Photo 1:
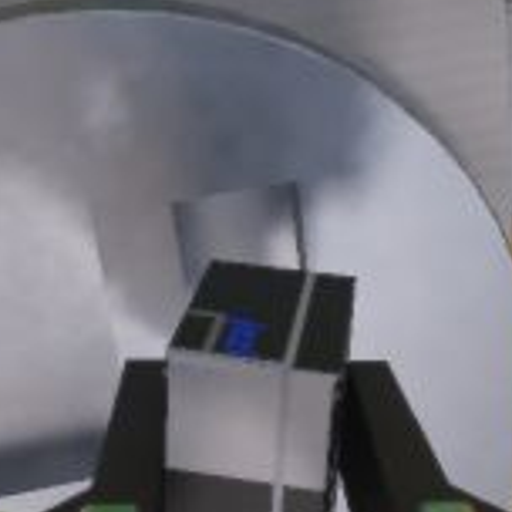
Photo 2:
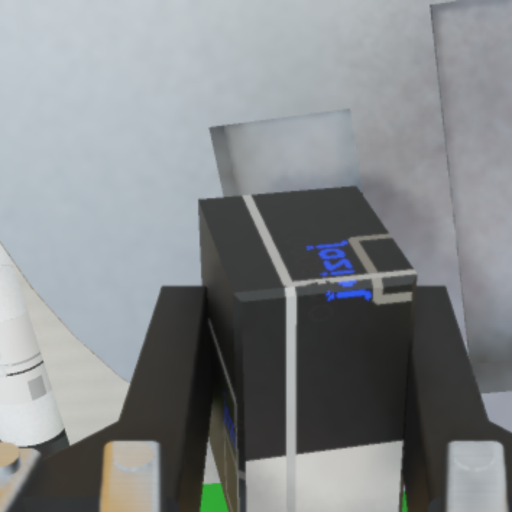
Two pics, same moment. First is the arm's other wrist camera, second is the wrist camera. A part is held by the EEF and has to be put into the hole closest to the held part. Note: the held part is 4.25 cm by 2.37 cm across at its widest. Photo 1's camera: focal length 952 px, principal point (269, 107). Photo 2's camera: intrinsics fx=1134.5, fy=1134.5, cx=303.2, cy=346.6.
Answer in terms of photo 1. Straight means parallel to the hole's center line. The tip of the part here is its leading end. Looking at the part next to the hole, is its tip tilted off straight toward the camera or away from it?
Its tip is tilted off away from the camera.
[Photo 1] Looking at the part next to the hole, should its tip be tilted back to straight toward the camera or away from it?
Its tip should be tilted back toward the camera.
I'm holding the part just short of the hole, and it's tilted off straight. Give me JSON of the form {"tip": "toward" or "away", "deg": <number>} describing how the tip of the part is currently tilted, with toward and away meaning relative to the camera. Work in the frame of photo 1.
{"tip": "away", "deg": 7}
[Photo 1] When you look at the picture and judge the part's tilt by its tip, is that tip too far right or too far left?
The tip is too far right.
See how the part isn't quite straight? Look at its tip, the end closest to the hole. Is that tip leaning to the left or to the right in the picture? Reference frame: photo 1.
Right
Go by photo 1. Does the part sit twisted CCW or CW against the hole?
It sits twisted 10° CW.
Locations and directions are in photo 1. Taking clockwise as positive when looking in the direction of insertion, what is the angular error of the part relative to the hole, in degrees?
10°
